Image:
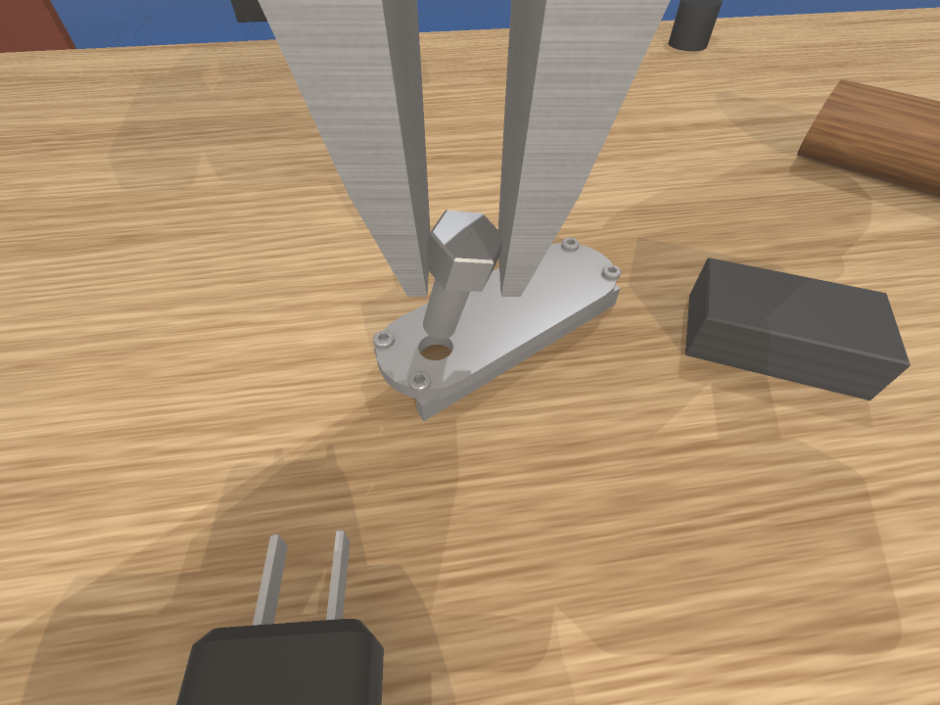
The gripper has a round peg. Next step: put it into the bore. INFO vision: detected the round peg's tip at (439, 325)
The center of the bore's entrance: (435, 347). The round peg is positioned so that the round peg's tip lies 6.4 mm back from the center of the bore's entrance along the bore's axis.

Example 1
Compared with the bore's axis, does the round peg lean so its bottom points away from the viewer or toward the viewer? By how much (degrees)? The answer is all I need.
10° away
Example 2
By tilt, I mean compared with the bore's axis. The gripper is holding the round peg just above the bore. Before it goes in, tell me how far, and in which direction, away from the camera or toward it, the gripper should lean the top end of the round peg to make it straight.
10 degrees, away from the camera
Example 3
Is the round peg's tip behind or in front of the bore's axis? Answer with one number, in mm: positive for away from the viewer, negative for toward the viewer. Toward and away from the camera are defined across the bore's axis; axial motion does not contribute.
1.8
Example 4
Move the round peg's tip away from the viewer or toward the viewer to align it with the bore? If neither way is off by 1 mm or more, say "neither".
toward
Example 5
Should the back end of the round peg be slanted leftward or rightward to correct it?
It should be slanted leftward.
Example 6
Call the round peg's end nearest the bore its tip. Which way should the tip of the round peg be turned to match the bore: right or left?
Right
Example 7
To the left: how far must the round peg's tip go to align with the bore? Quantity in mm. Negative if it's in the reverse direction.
1.3
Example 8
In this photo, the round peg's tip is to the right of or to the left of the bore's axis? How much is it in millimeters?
1.3 mm right
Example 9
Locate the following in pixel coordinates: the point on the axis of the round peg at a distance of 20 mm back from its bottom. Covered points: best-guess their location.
(455, 275)
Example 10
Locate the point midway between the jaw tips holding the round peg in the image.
(464, 266)
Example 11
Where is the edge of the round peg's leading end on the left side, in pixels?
(422, 324)
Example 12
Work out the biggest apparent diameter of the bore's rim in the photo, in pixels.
35
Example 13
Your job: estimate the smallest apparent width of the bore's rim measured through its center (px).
26
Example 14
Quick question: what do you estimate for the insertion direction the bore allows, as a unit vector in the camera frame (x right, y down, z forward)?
[0.00, 0.65, 0.76]
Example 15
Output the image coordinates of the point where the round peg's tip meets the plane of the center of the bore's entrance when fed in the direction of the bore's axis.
(440, 341)
